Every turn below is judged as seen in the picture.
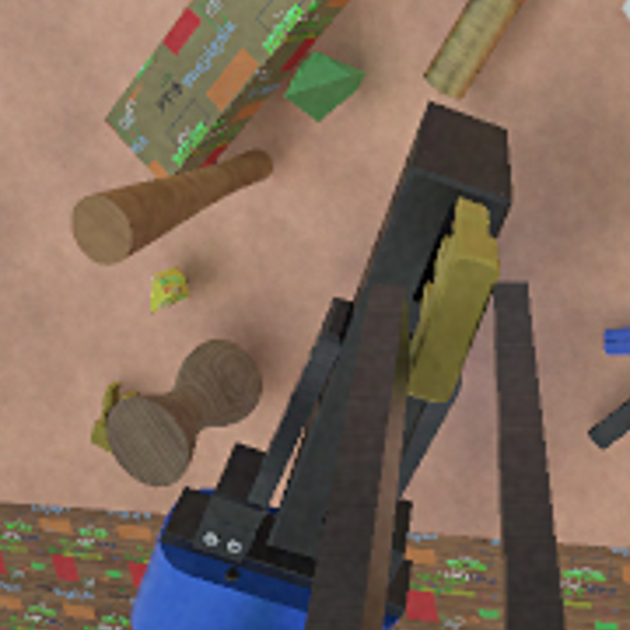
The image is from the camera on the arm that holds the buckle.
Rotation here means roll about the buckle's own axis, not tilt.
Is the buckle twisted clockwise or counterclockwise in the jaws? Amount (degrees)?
21.0° clockwise
